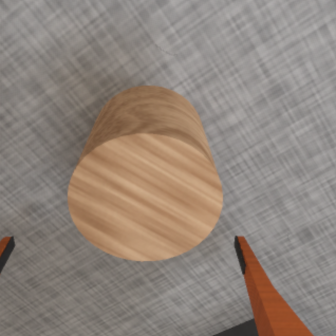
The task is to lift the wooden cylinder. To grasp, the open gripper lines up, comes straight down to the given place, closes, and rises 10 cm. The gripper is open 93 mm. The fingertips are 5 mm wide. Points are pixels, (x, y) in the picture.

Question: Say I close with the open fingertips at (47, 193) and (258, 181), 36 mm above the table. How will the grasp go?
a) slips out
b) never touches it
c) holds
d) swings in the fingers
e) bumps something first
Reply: c
